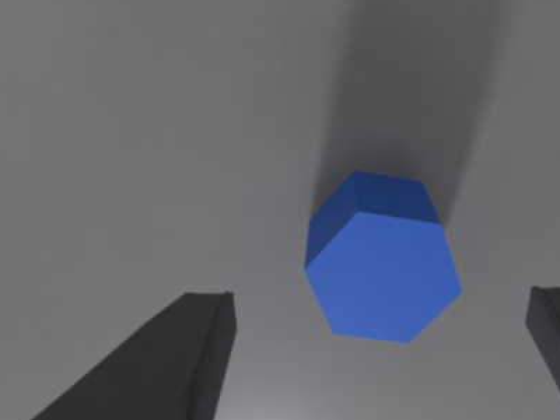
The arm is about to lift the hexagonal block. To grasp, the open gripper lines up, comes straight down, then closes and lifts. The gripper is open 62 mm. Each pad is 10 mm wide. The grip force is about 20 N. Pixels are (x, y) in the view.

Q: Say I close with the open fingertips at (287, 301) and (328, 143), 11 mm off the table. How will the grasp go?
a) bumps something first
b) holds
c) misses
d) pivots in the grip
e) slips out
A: e
